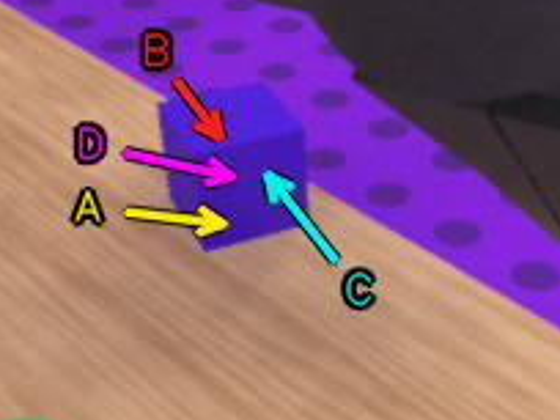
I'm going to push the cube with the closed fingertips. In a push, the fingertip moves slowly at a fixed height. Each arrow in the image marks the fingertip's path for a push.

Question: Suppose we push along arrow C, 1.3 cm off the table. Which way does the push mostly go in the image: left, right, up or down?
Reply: up

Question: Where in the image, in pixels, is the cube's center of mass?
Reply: (234, 164)

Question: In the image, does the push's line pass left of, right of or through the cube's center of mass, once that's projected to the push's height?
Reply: Right of it

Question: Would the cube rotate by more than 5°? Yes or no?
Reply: Yes
